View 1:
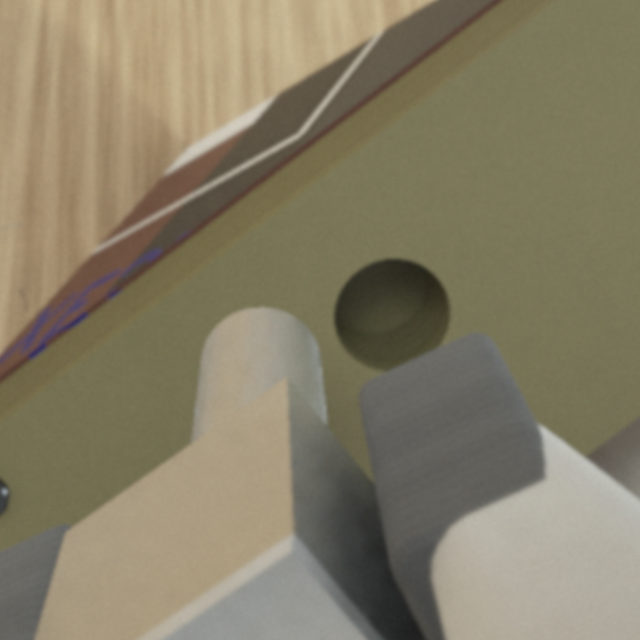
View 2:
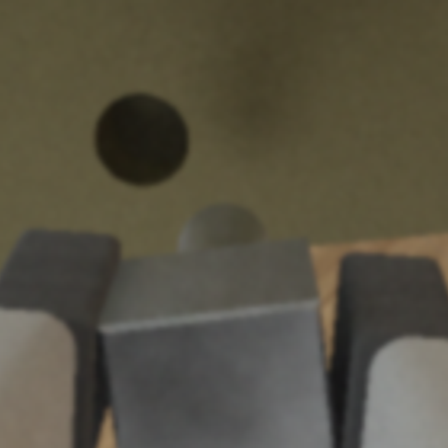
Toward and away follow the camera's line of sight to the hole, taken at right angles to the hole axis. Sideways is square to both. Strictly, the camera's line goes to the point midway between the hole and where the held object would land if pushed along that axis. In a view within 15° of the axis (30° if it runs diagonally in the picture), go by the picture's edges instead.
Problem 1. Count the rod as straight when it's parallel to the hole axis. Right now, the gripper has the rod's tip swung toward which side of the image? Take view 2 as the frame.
Left
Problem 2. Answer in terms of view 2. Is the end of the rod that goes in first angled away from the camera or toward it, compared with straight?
away
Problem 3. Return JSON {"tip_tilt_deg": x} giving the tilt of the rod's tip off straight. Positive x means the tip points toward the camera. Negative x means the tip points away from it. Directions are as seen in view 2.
{"tip_tilt_deg": -3}
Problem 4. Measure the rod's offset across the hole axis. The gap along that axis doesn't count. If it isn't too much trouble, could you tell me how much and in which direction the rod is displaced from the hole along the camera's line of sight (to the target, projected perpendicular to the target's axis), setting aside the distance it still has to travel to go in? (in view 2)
2.7 mm away from the camera
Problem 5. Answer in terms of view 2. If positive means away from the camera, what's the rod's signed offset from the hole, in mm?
+2.7 mm
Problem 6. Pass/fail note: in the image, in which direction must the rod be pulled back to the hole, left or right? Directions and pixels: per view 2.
Left
